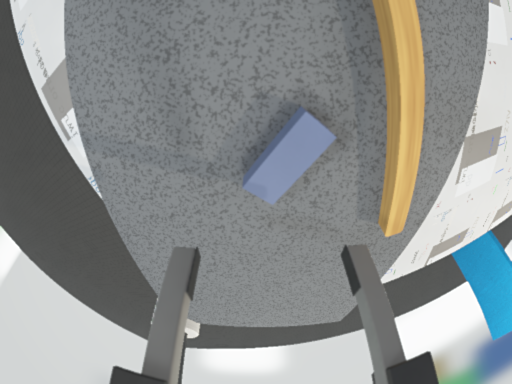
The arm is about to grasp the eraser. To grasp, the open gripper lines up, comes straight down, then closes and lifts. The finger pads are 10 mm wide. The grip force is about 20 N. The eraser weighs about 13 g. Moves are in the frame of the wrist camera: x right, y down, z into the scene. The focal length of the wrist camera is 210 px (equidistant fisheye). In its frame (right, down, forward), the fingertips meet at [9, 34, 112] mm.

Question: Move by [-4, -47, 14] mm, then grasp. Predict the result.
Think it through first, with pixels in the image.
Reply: Open fingertips: [197, 169] and [329, 170]
Their height above the table: 5 mm
Way in: clear.
The fingers overlap it by 8 mm from their tips.
Width at the pads: 34 mm
Once gripped, the pads press on it about 10° from head-on.
Weight: about 13 g
Center of mass: [286, 158], 10 mm horizontally from the middle of where it's gripped
The pads can hold that.
Answer: It's held firmly, and lifts cleanly.

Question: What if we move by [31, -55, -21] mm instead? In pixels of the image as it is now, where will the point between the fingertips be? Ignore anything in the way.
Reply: [342, 146]

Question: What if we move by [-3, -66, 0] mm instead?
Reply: [268, 132]
